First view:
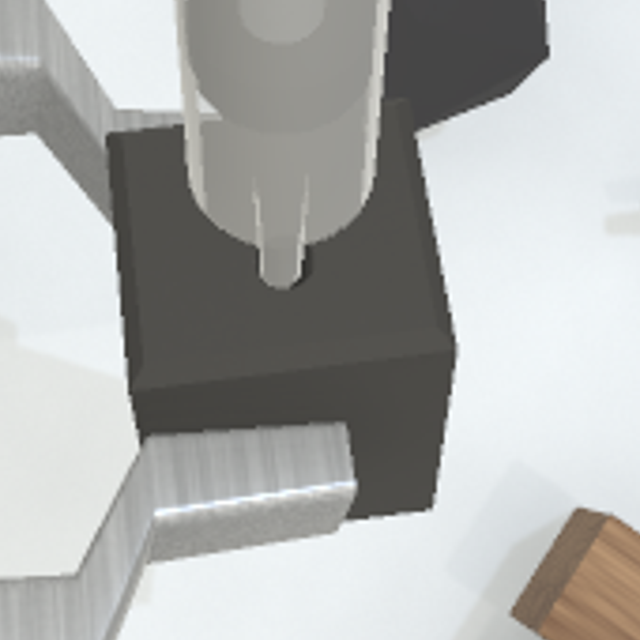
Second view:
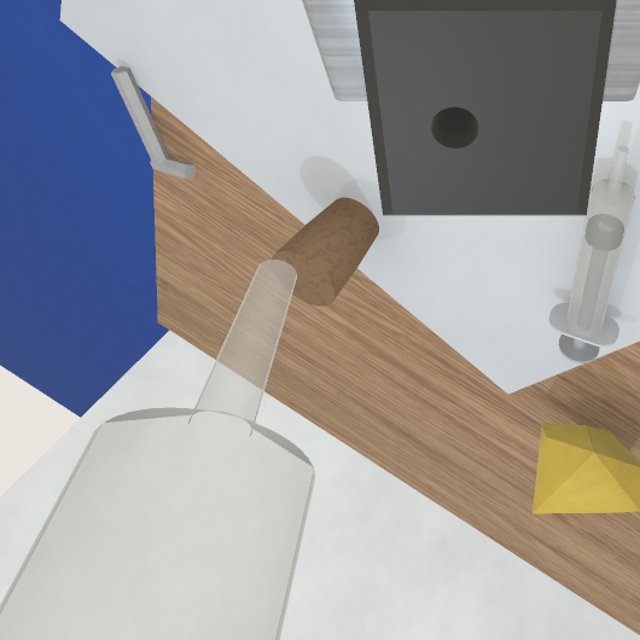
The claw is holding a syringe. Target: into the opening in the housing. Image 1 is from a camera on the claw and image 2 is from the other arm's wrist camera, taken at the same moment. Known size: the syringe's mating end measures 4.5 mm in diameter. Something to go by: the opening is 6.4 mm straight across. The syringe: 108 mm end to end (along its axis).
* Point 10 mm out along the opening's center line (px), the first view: (283, 216)
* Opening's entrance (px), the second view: (455, 128)
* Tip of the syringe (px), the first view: (280, 269)
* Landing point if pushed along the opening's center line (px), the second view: (337, 115)
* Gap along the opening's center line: 29 mm
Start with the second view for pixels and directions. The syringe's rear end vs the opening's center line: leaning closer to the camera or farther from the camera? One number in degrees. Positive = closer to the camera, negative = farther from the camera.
-1.0
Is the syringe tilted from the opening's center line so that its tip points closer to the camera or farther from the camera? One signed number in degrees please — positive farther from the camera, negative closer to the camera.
-1.0
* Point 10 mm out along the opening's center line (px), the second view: (452, 171)
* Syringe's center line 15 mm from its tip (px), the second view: (223, 420)
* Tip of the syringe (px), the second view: (277, 273)
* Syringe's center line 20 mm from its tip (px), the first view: (281, 156)
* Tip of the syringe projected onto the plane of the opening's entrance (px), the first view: (285, 398)
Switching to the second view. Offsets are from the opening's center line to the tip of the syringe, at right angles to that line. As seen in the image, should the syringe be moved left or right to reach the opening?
Right
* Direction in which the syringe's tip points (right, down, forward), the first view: [-0.01, 0.54, 0.84]
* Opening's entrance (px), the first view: (285, 261)
